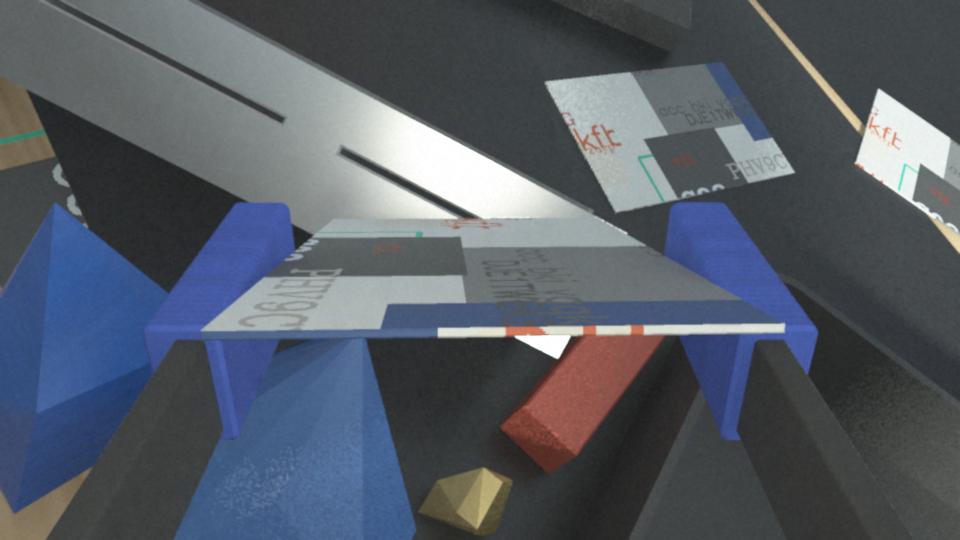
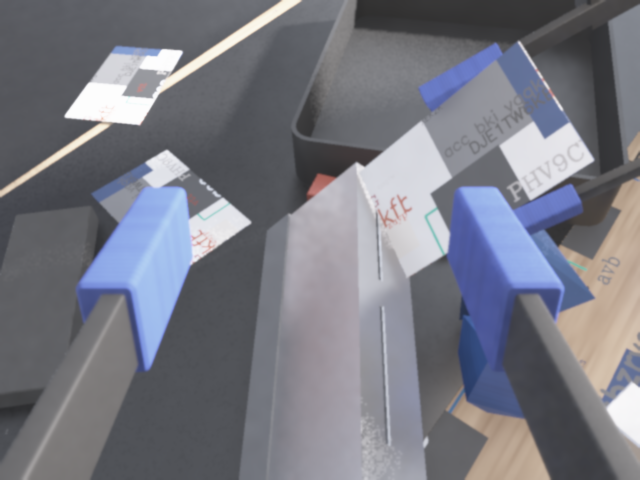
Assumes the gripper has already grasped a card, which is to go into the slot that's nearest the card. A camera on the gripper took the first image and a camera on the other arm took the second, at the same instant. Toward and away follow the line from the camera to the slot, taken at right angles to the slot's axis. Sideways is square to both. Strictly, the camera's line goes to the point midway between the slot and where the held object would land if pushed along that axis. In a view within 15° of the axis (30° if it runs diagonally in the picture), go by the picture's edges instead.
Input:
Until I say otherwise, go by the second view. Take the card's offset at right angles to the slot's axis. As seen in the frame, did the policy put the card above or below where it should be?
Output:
Above
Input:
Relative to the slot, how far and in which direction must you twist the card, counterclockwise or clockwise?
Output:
Twist it 28° clockwise.
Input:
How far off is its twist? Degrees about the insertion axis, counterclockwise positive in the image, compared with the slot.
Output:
+28
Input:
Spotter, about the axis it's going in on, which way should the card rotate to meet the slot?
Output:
Clockwise
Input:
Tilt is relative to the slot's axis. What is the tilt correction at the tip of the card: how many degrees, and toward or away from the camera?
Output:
2° away from the camera
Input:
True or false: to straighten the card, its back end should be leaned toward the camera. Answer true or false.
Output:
true
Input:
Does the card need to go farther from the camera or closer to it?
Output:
Closer to the camera, by 2.0 mm.
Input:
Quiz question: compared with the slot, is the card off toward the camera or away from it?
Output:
Away from it
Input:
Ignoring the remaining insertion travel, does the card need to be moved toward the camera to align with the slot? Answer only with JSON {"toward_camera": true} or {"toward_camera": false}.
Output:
{"toward_camera": true}
